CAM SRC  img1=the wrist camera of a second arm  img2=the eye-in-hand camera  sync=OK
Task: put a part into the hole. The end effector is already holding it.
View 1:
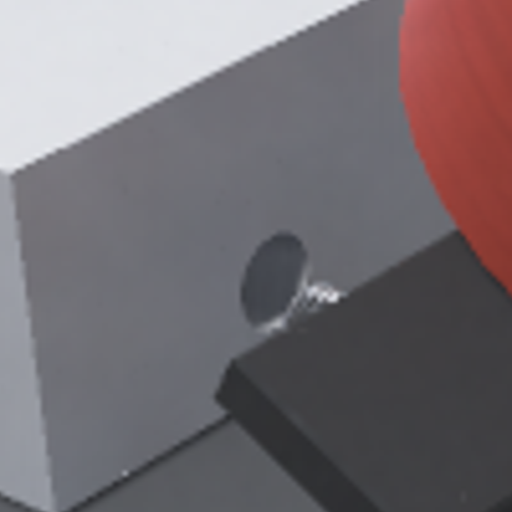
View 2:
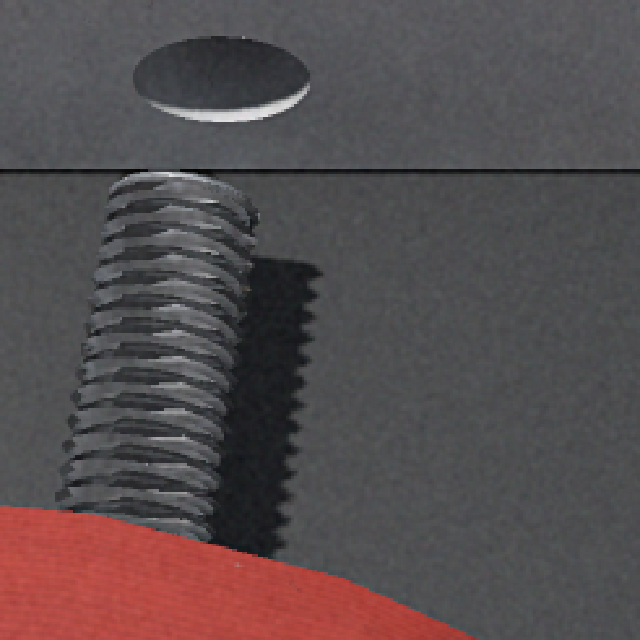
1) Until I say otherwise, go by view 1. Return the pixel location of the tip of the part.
(311, 323)
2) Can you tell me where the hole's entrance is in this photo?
(275, 281)
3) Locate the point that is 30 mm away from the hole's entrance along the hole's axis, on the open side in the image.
(480, 352)
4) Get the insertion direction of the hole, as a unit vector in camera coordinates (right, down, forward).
[-0.73, -0.27, 0.63]
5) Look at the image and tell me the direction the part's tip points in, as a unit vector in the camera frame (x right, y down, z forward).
[-0.63, -0.31, 0.71]
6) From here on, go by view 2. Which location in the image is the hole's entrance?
(221, 81)
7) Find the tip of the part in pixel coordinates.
(184, 202)
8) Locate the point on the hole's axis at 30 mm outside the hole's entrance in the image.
(216, 539)
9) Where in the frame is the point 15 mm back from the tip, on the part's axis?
(149, 425)
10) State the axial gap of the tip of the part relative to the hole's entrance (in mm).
7.5 mm
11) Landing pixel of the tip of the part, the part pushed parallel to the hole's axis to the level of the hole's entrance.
(186, 97)
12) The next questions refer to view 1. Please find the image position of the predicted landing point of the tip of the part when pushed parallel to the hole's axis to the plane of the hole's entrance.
(262, 306)
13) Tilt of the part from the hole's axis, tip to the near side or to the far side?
far side
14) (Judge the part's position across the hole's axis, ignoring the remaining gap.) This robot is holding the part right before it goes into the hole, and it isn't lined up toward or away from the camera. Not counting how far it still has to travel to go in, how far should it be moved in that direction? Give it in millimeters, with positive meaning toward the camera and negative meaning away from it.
-0.6 mm
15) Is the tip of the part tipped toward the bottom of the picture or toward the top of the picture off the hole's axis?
up
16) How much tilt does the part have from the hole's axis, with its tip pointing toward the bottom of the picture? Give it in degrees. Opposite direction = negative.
-4
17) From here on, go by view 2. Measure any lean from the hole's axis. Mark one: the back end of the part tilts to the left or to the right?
left
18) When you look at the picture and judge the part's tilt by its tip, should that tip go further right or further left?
The tip should go further left.
